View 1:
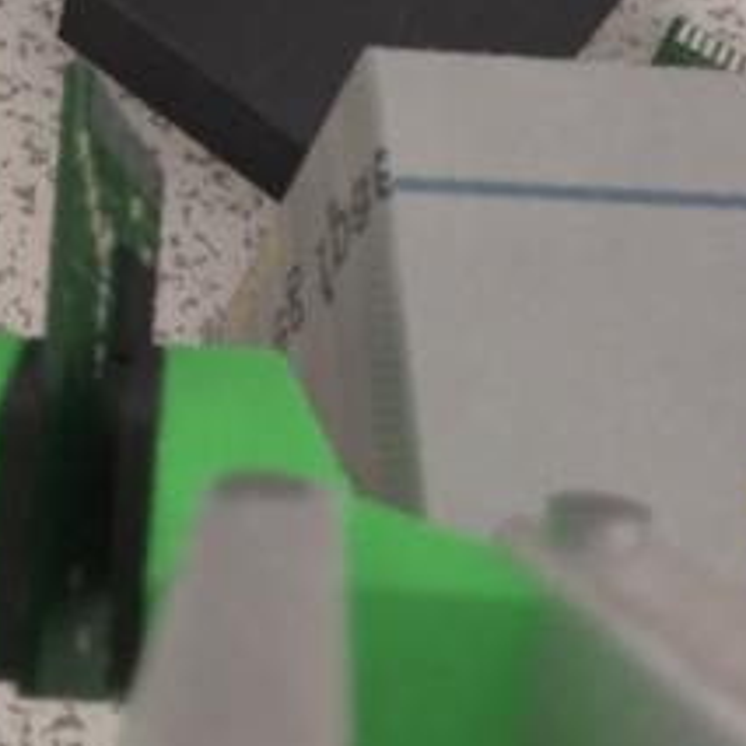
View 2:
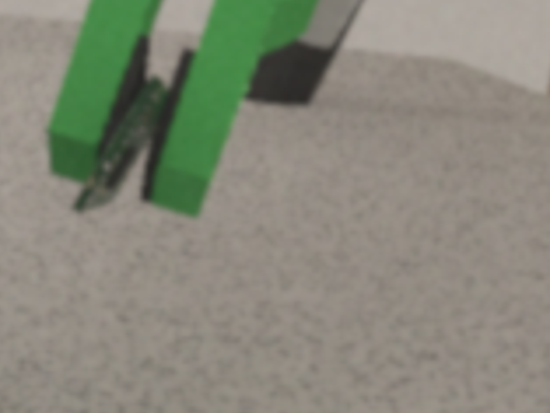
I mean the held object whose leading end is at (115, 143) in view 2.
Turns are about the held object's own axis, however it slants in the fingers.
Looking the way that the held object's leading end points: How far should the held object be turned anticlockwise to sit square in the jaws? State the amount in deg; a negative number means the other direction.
-15
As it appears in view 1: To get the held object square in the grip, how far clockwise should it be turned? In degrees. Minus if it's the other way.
15
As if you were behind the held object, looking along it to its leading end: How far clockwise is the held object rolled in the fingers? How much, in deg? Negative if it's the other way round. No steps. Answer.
-15
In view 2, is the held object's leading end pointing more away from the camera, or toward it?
toward
